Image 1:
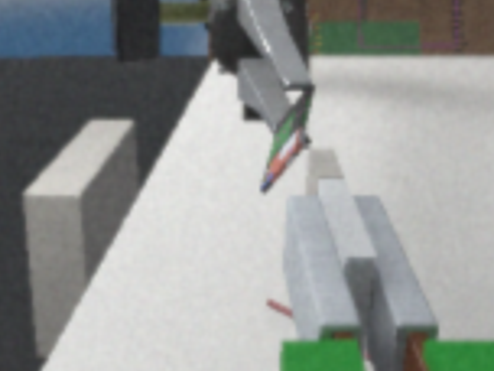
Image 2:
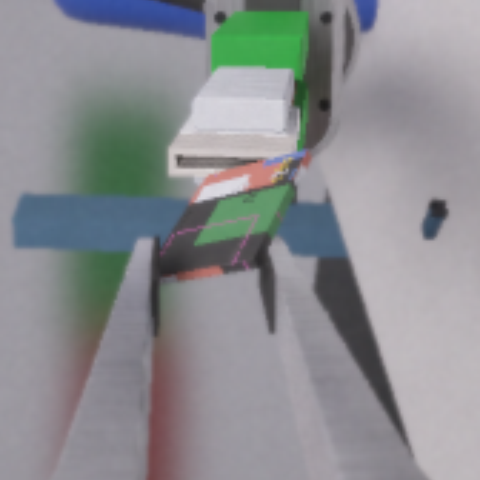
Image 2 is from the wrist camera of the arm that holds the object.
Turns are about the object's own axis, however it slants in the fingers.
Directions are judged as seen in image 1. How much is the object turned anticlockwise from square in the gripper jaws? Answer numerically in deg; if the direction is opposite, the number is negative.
-31
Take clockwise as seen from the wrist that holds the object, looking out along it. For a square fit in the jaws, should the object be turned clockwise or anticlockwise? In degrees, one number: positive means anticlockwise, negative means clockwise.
-31
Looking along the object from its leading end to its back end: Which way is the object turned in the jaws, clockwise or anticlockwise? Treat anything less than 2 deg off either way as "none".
Clockwise
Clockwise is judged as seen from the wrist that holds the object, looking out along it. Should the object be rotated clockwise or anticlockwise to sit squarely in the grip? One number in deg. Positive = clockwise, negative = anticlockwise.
31
